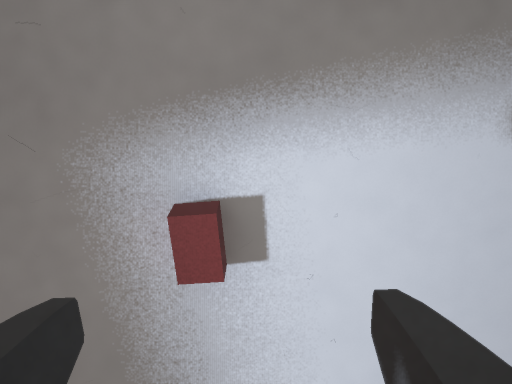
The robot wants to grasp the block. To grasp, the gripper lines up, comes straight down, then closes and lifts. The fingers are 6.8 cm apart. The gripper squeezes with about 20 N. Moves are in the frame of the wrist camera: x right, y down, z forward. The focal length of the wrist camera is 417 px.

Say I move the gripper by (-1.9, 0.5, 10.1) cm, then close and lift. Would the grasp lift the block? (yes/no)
no

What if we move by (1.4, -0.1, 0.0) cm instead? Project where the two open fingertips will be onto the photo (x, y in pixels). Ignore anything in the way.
(141, 314) and (433, 307)

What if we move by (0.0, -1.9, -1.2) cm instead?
(57, 244) and (387, 235)

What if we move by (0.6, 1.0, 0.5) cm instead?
(114, 352) and (391, 345)

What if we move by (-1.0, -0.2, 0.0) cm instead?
(38, 307) and (329, 300)
